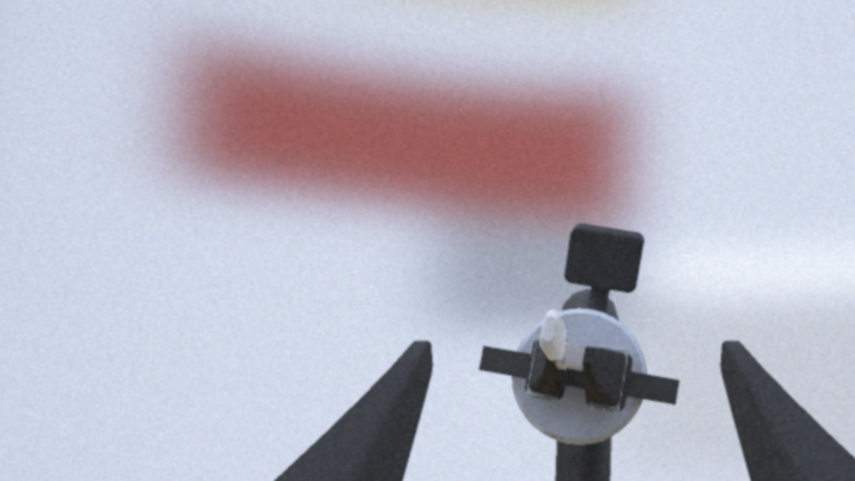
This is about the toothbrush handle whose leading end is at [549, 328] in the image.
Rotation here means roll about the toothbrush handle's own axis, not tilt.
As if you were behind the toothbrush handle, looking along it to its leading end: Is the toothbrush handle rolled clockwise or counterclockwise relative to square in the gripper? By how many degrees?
counterclockwise, 2°
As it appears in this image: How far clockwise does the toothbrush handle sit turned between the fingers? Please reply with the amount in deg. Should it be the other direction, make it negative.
2
